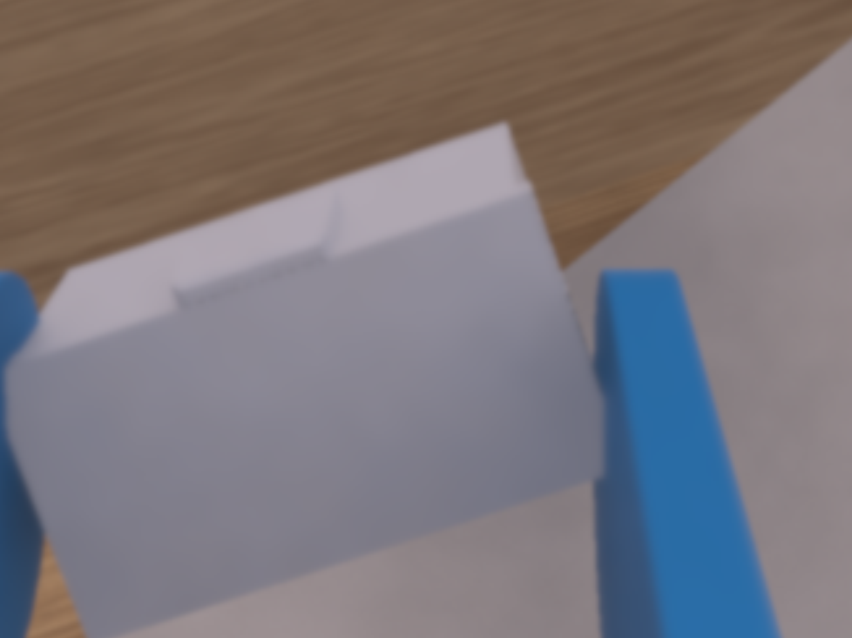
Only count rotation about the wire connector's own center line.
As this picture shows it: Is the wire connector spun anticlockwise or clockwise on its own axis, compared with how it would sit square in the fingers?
anticlockwise
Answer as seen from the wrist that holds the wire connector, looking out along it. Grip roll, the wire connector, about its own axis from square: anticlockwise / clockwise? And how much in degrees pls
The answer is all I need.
19° anticlockwise
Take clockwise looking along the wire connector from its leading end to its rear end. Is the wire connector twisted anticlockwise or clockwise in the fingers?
clockwise
